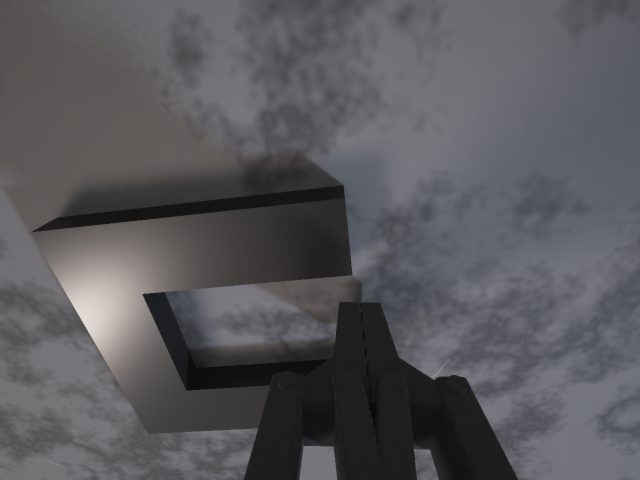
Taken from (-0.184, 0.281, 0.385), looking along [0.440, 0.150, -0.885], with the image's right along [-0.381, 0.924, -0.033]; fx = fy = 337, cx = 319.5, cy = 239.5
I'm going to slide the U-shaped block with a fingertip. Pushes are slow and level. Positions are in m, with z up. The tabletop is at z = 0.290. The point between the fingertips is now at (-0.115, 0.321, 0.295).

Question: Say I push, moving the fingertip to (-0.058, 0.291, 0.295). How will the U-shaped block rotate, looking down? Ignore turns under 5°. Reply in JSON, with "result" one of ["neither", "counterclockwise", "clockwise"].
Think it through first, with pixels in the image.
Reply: The push goes from (358, 323) to (231, 398).
In the image, it goes mostly left.
The center of mass is at (210, 332).
The push's line passes below the center of mass.
Pushing left, below the center of mass, turns it clockwise.
Answer: {"result": "clockwise"}

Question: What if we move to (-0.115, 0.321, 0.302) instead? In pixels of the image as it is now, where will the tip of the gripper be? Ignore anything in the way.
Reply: (360, 338)

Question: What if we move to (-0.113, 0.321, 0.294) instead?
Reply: (356, 323)

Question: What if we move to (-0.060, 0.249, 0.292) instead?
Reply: (129, 358)

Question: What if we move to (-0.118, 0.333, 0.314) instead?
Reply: (404, 373)

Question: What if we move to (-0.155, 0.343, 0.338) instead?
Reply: (574, 364)

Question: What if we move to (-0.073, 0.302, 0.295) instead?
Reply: (268, 382)
